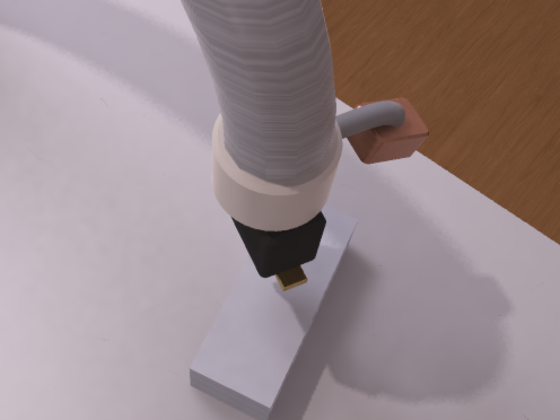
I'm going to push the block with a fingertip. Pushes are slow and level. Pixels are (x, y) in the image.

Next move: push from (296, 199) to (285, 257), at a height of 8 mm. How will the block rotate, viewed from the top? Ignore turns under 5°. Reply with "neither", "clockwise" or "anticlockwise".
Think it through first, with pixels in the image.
In the image, it goes mostly down.
The center of mass is at (275, 301). Projected to the push's height, it's at (273, 308).
The push's line passes through the center of mass.
Pushing down, through the center of mass, slides it with almost no turn.
Answer: neither
